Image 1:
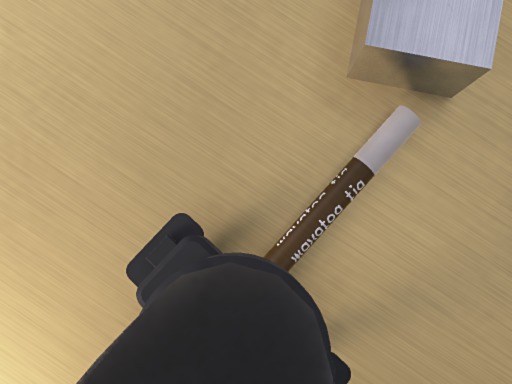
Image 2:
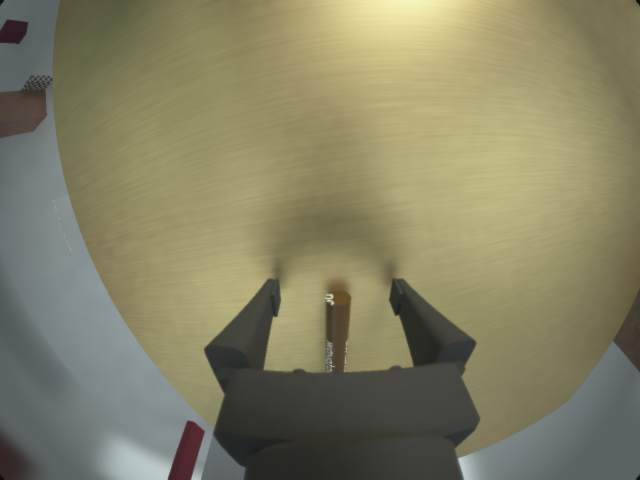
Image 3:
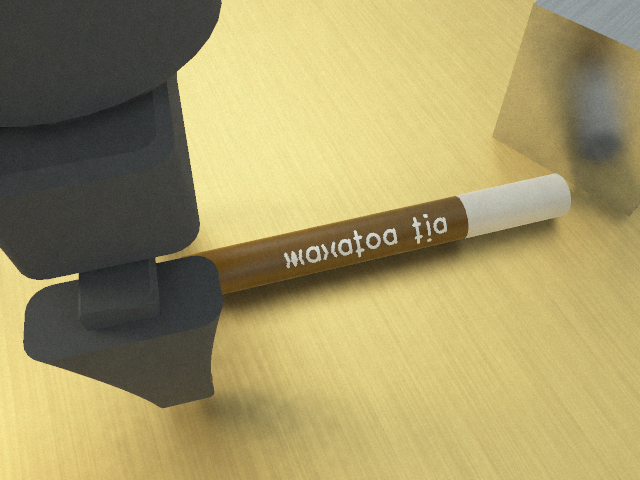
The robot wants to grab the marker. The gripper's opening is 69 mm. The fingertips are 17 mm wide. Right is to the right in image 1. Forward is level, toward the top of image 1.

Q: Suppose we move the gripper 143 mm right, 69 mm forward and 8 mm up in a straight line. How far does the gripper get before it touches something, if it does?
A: About 69 mm
